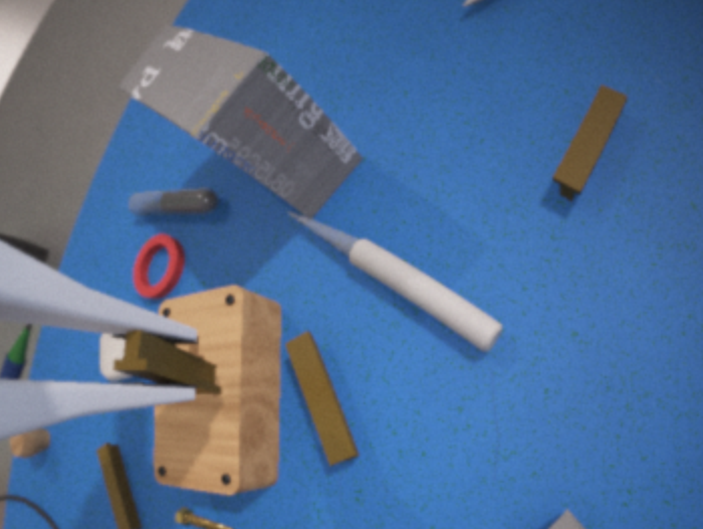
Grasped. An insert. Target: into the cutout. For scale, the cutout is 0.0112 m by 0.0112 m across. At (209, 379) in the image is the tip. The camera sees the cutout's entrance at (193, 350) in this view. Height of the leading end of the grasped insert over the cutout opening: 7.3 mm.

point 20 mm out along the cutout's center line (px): (155, 343)

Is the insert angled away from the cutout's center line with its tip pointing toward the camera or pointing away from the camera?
away

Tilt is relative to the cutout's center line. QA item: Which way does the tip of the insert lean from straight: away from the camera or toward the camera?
The tip leans 16° away from the camera.
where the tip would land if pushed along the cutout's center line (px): (222, 381)

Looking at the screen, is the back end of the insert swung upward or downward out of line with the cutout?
upward

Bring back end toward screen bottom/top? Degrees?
Toward screen bottom, 7°
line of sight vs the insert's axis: 27°

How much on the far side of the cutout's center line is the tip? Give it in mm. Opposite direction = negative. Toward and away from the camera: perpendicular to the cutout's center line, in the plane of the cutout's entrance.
-17.2
